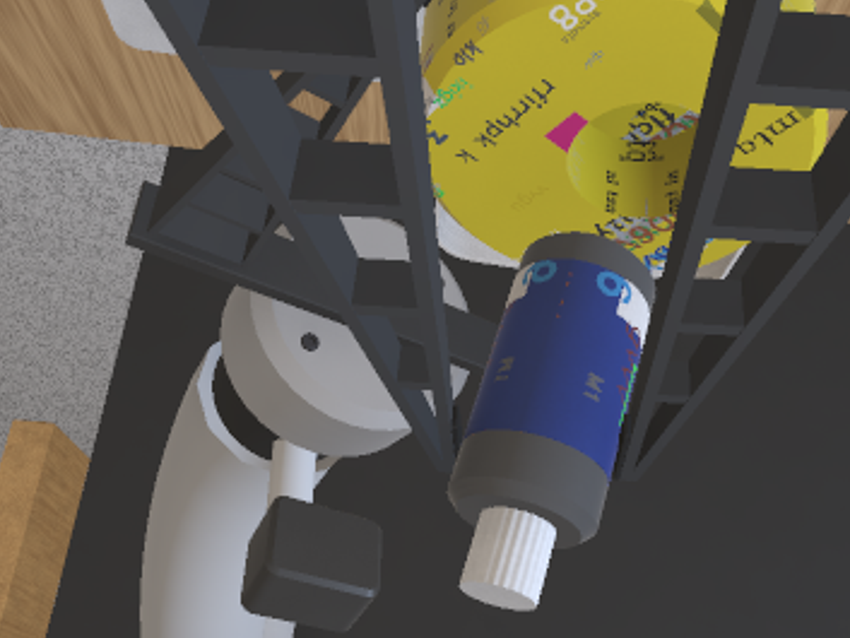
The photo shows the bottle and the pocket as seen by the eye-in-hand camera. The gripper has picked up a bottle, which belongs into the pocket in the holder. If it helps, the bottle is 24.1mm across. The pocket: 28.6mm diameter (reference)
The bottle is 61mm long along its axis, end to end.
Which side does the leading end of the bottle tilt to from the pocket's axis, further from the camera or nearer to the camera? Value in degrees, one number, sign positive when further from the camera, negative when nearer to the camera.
1
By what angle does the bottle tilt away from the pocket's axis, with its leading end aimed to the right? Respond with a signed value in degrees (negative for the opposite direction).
12
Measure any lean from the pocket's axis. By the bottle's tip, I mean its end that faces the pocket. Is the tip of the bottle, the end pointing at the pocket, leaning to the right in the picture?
Yes
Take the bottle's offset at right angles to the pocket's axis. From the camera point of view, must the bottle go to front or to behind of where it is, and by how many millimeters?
To front, 3 mm
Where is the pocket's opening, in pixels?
x=646, y=165
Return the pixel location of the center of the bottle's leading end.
x=590, y=270
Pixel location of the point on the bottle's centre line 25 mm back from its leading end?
x=555, y=392
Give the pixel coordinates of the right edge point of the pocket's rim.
x=725, y=163
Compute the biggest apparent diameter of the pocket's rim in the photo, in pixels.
159
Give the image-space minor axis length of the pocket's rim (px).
115
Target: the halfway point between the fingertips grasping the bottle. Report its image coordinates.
x=538, y=465
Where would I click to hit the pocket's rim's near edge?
x=648, y=102
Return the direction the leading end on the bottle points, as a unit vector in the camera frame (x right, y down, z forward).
[0.24, -0.90, 0.38]
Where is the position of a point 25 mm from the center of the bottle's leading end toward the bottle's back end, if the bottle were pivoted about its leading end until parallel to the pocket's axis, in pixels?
x=588, y=397
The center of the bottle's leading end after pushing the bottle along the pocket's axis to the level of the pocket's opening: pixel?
x=592, y=179
